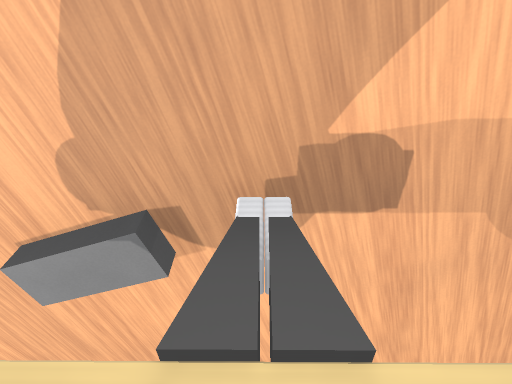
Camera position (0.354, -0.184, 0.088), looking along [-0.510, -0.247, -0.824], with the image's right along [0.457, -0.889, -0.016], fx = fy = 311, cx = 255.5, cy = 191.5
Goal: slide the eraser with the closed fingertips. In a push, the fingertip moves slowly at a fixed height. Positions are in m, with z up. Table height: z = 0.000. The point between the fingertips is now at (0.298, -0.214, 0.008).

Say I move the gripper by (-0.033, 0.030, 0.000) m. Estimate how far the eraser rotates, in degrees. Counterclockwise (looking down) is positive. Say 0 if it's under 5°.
0

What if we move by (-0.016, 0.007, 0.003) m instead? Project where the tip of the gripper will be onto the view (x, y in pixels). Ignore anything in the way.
(222, 246)

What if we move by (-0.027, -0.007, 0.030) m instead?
(242, 351)

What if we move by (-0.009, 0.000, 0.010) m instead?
(250, 254)
